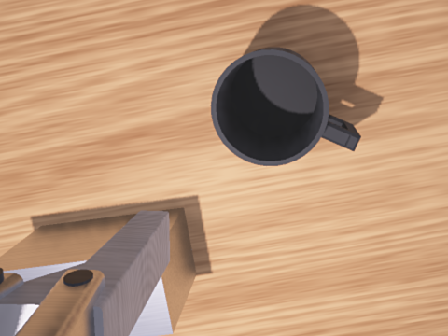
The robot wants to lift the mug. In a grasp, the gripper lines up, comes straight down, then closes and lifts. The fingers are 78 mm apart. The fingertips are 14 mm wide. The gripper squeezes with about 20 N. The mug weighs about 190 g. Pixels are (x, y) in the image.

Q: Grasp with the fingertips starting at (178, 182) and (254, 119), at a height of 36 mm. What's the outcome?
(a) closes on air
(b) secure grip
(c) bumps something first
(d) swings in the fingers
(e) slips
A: b
